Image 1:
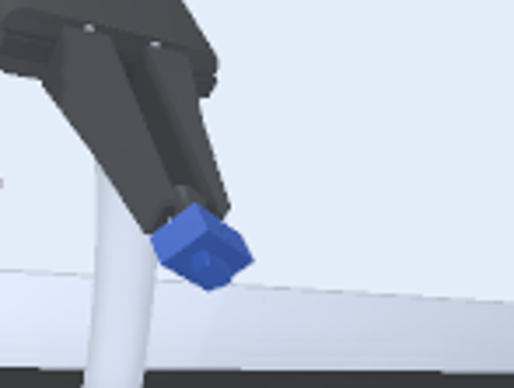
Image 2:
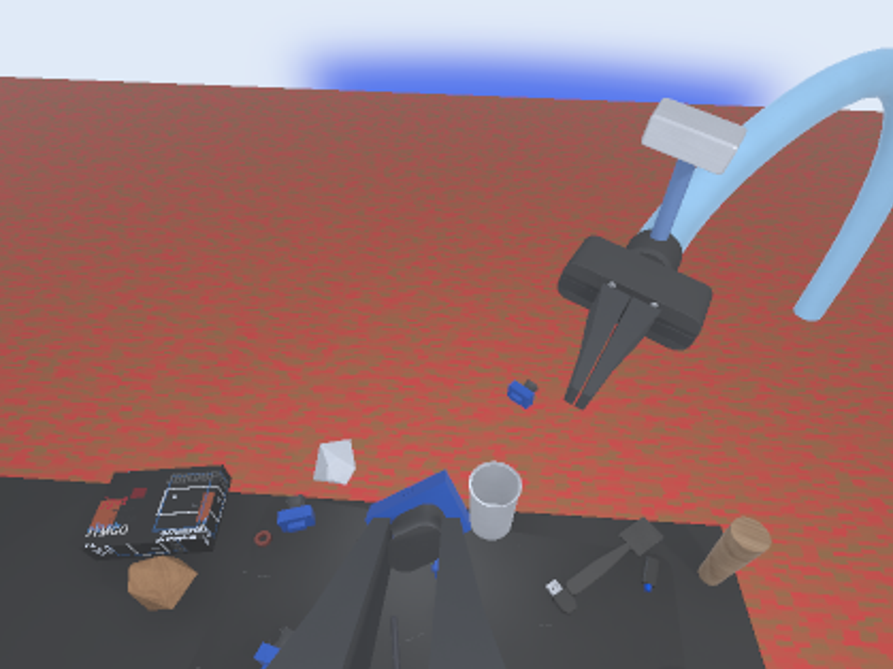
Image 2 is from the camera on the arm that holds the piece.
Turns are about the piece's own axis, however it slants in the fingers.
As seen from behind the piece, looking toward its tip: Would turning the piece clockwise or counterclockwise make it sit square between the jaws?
Clockwise
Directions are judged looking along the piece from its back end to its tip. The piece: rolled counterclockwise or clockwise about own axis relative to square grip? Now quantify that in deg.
Counterclockwise, 26°
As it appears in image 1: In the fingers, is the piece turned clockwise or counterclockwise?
Clockwise
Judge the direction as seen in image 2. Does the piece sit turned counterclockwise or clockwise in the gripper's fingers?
Counterclockwise
